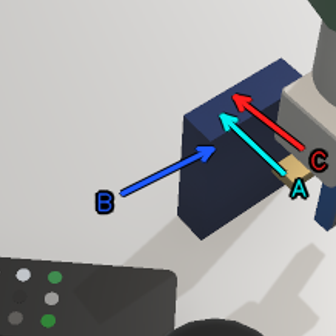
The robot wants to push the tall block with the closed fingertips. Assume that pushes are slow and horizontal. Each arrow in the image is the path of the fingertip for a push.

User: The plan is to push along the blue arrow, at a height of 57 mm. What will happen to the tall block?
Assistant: It slides along with almost no turn.
